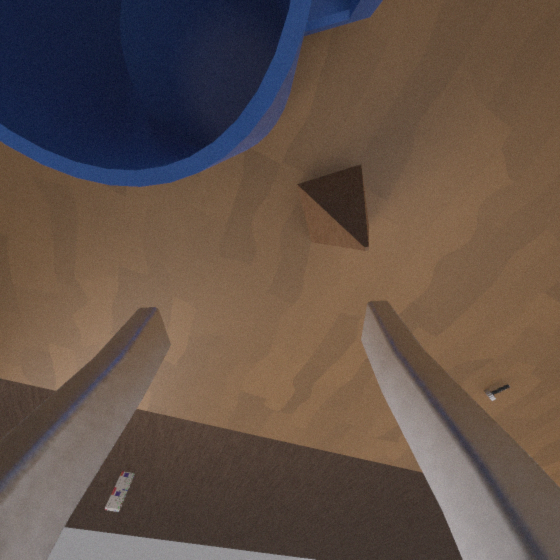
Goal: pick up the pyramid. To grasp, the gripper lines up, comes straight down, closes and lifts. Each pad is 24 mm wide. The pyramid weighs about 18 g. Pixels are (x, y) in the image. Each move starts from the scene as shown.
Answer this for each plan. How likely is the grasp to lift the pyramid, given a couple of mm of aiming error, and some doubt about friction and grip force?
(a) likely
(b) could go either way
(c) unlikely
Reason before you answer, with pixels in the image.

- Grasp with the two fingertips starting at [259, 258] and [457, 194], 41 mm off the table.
Way in: clear.
The fingers overlap it by 23 mm from their tips.
Width at the pads: 14 mm
Once gripped, the pads press on it about 15° from head-on.
Weight: about 18 g
Center of mass: [340, 213], 0 mm horizontally from the middle of where it's gripped
The pads can hold that.
Answer: a

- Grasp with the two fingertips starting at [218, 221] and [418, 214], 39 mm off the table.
Way in: clear.
The fingers overlap it by 26 mm from their tips.
Width at the pads: 16 mm
Once gripped, the pads press on it about 15° from head-on.
Weight: about 18 g
Center of mass: [340, 213], 0 mm horizontally from the middle of where it's gripped
The pads can hold that.
Answer: a

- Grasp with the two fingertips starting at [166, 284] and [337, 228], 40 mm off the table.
Way in: a finger hits the pyramid at [364, 250].
Answer: c

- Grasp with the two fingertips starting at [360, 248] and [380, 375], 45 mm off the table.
Way in: a finger hits the pyramid at [368, 248].
Answer: c

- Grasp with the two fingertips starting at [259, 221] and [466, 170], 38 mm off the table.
Way in: clear.
The fingers overlap it by 27 mm from their tips.
Width at the pads: 15 mm
Once gripped, the pads press on it about 15° from head-on.
Weight: about 18 g
Center of mass: [340, 213], 4 mm horizontally from the middle of where it's gripped
The pads can hold that.
Answer: a

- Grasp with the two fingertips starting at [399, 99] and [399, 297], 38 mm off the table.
Way in: clear.
Between the pads: nothing. They close 2 mm to the side of it.
Answer: c

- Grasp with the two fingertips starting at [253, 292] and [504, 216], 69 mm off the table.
Way in: clear.
Between the pads: nothing. They close 4 mm short of it.
Answer: c
